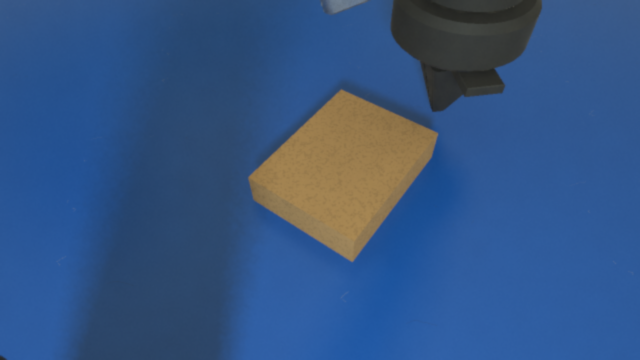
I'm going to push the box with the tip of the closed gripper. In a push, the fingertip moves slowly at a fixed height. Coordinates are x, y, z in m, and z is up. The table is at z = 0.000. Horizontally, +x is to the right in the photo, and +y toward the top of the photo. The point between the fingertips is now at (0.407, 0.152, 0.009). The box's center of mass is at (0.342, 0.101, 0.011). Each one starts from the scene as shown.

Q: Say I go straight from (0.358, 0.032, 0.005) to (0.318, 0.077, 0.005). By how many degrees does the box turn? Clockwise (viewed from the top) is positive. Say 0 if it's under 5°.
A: 39

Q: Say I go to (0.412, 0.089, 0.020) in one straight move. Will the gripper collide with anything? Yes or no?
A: No

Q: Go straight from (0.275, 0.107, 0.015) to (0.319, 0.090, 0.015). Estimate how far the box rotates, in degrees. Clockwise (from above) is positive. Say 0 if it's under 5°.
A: -18
